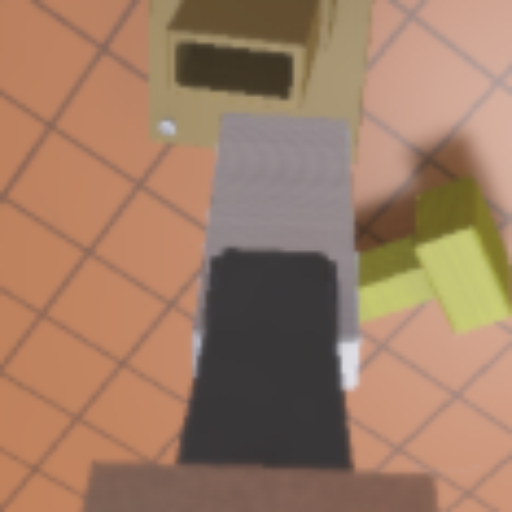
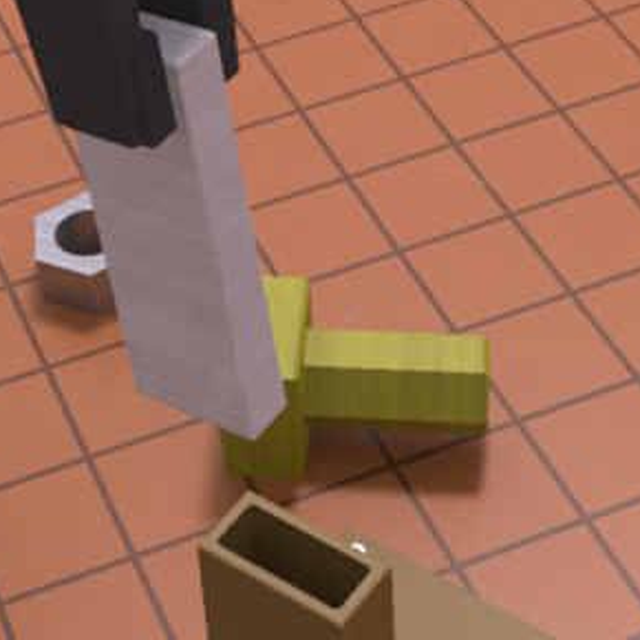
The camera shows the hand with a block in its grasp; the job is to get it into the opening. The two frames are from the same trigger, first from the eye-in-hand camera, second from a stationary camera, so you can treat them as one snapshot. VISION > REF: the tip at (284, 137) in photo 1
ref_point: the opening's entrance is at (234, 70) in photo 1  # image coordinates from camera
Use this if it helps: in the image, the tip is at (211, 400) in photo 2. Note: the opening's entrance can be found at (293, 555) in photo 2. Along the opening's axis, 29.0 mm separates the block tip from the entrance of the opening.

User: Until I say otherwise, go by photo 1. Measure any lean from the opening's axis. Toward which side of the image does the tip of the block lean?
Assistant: Left
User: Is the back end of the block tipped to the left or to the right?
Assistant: right
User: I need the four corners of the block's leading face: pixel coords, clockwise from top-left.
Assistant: (225, 114), (344, 120), (341, 159), (224, 153)
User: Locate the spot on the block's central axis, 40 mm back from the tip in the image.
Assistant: (280, 242)
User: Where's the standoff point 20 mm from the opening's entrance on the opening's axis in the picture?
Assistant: (218, 109)
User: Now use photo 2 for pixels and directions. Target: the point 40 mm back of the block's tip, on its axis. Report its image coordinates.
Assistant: (170, 210)
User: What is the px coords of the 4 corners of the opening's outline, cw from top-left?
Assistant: (251, 502), (373, 568), (337, 611), (214, 542)
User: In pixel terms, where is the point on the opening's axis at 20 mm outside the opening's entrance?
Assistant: (286, 475)
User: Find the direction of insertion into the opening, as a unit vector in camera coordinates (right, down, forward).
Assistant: [0.10, 0.81, 0.58]
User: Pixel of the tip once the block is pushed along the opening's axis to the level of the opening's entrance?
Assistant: (224, 517)
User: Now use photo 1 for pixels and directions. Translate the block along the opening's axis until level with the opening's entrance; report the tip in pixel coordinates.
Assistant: (301, 78)
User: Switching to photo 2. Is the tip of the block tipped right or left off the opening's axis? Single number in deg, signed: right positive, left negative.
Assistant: 5
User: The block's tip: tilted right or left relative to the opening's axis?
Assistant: right
